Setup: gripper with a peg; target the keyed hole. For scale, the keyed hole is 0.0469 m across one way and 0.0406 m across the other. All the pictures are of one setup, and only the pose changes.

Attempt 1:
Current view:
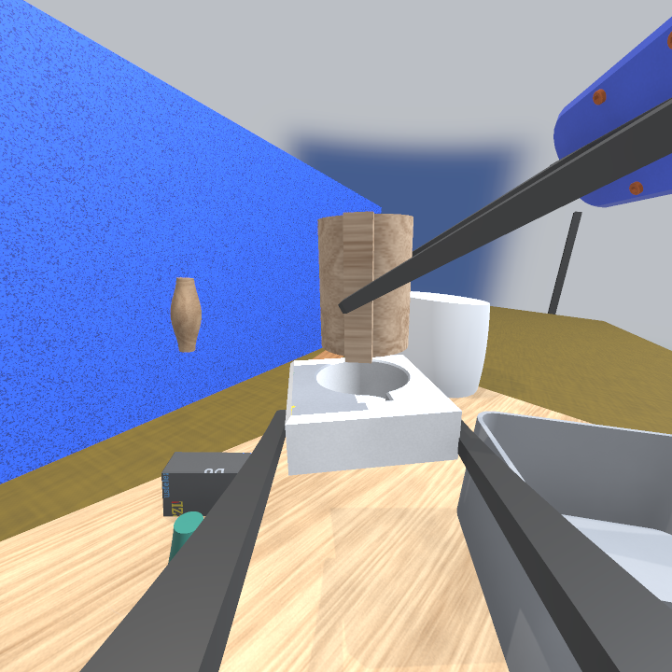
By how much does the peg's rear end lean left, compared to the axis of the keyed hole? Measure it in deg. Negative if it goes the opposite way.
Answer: 0

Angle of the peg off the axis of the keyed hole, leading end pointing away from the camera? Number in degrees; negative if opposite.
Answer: 0

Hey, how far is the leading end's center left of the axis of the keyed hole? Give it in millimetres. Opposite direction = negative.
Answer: -1.2

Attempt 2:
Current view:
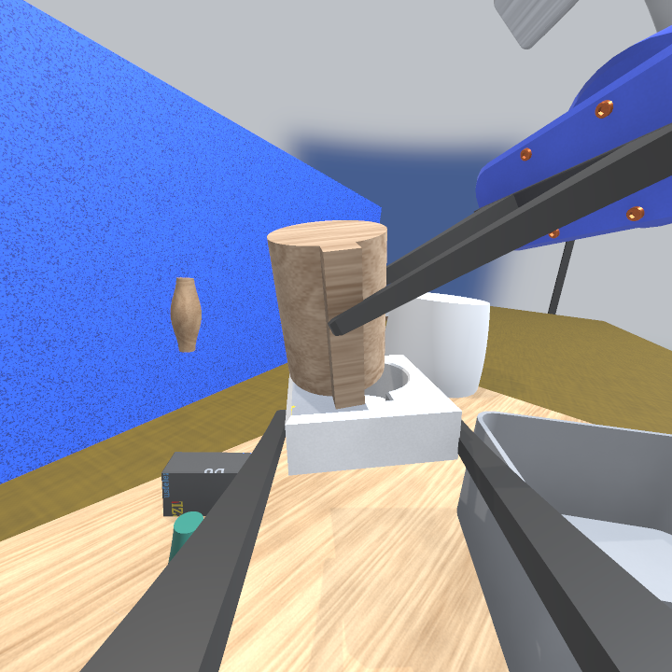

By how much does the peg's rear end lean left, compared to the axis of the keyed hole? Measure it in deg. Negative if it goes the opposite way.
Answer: 2

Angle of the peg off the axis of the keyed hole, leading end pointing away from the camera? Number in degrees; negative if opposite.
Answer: 15

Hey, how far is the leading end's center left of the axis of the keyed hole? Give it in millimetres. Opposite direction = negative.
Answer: 10.7

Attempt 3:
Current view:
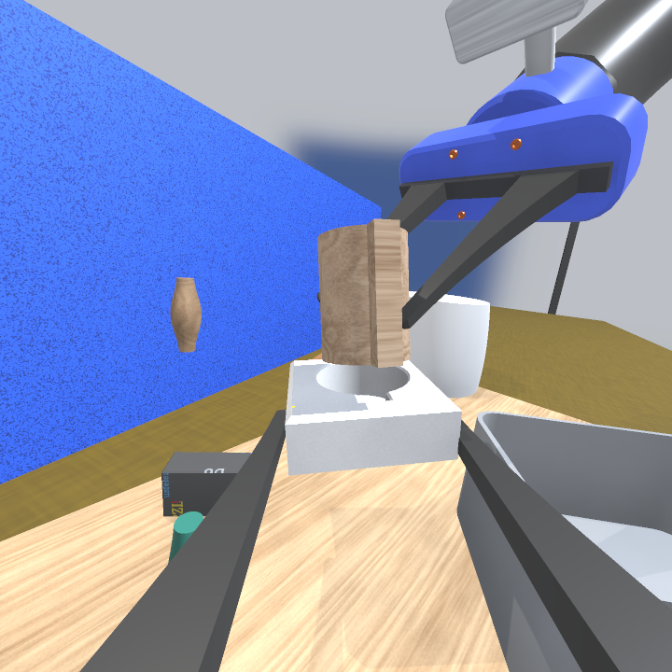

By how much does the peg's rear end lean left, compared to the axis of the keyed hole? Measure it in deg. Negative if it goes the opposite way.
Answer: 2

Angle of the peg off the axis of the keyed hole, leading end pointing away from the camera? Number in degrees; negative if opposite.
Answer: -11

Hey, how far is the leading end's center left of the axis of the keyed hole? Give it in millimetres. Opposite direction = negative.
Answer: -1.8

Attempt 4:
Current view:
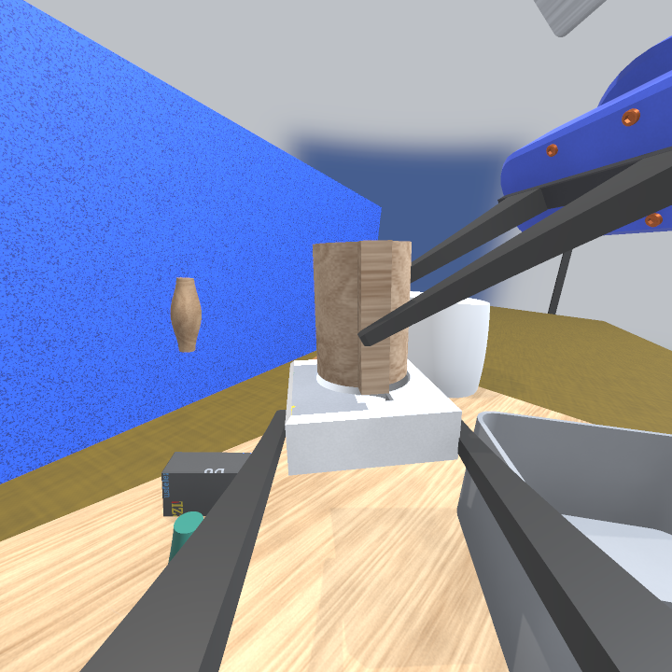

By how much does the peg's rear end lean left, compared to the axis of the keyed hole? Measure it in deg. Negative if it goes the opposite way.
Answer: 0

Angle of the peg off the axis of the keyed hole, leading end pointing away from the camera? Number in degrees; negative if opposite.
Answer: 0

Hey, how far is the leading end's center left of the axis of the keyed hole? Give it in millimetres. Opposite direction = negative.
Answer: 0.0

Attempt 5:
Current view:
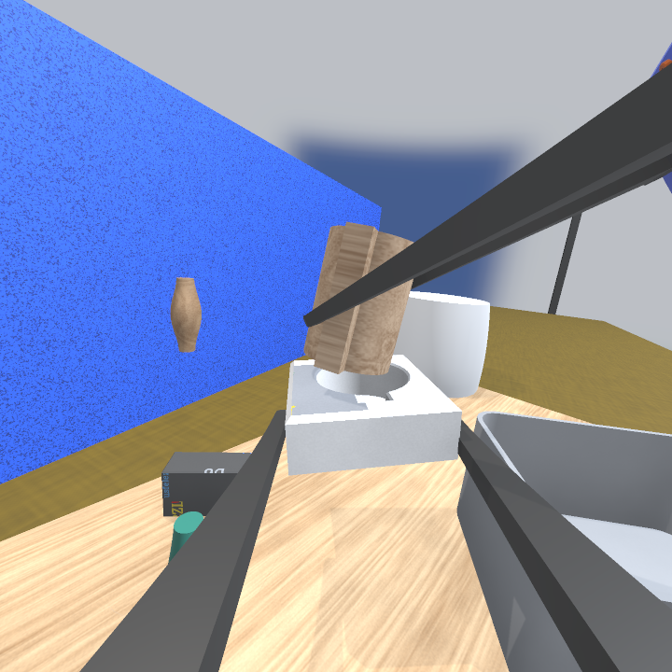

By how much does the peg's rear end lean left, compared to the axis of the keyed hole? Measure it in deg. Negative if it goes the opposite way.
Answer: -14

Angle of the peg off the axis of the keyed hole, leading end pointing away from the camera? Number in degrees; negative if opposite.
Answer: -5

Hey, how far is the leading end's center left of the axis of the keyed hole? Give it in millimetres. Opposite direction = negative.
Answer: 6.9

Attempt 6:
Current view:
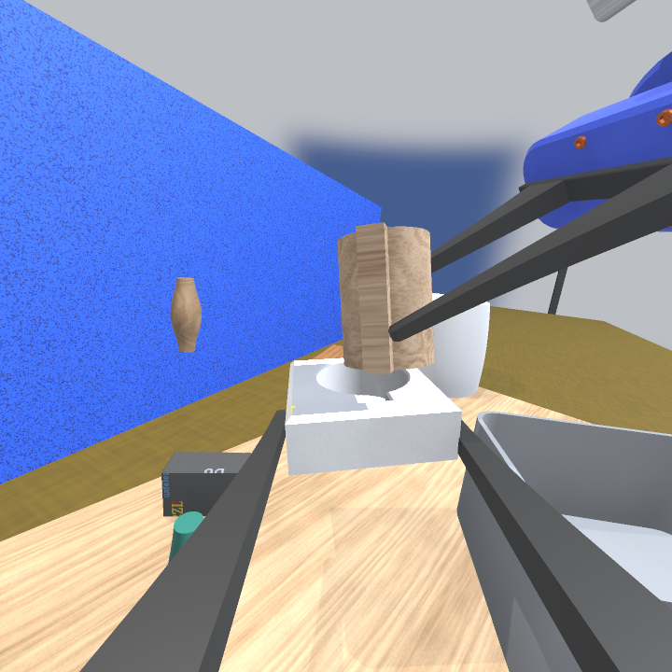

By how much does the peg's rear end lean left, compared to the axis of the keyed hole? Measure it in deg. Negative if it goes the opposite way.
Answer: 3

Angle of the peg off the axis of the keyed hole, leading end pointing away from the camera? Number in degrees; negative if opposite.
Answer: -10

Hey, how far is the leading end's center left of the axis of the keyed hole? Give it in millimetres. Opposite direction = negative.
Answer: -11.6
